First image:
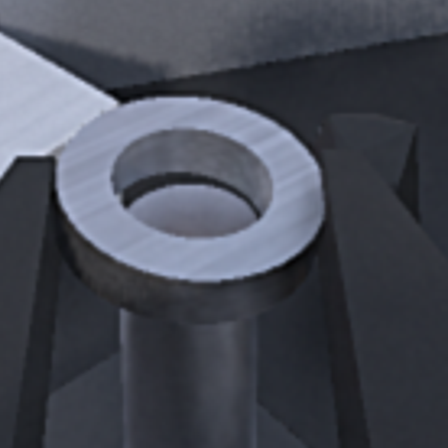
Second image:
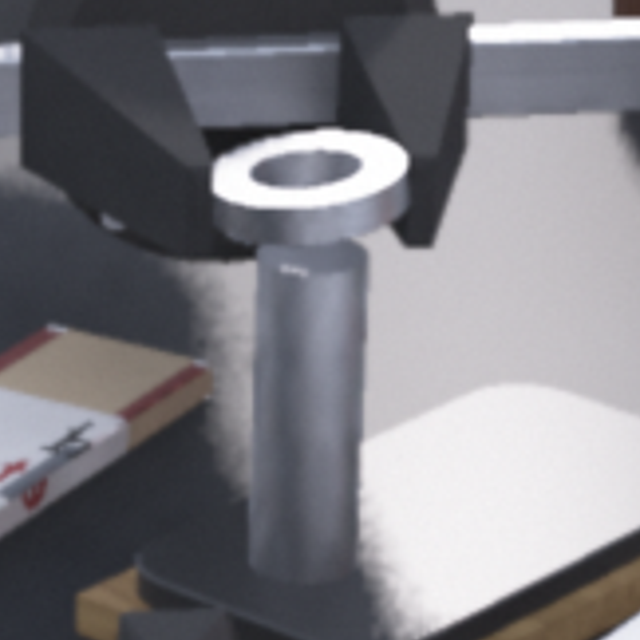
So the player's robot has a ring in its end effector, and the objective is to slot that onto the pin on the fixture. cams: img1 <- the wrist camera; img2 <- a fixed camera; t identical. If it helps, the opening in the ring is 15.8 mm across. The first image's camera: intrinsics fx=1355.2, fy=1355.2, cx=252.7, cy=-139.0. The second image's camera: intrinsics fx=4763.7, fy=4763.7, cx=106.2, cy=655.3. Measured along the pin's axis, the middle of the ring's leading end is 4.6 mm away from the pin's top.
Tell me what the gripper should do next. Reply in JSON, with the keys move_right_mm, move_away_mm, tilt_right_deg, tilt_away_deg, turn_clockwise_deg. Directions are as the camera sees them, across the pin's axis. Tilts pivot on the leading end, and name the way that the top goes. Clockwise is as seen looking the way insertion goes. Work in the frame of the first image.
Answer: {"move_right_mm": 0.2, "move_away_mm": 4.1, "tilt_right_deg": -7, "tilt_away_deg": 1, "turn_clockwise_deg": 0}
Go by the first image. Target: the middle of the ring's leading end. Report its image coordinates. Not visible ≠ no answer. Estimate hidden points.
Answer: [186, 225]
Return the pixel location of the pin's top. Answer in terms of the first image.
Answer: [188, 232]
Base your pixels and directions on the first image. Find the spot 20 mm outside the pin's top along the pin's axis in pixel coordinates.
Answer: [187, 71]
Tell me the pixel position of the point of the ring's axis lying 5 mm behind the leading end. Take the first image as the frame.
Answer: [191, 186]
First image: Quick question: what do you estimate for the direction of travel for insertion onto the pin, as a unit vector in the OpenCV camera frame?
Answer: [-0.01, 0.89, 0.45]
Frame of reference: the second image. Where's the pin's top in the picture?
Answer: [313, 253]
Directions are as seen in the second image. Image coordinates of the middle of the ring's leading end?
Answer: [310, 209]
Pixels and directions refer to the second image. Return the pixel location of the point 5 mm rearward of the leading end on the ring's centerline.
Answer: [306, 173]
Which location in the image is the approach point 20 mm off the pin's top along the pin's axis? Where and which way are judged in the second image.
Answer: [318, 108]
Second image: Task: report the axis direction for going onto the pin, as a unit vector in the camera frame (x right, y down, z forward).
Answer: [-0.01, 0.90, 0.44]
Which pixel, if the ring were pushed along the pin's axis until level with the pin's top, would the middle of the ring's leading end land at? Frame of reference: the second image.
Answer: [308, 242]
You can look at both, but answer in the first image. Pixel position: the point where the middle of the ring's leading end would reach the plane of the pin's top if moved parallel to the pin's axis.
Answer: [186, 260]
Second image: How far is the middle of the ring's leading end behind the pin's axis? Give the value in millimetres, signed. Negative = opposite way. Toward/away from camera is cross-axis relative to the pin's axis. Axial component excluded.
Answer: 4
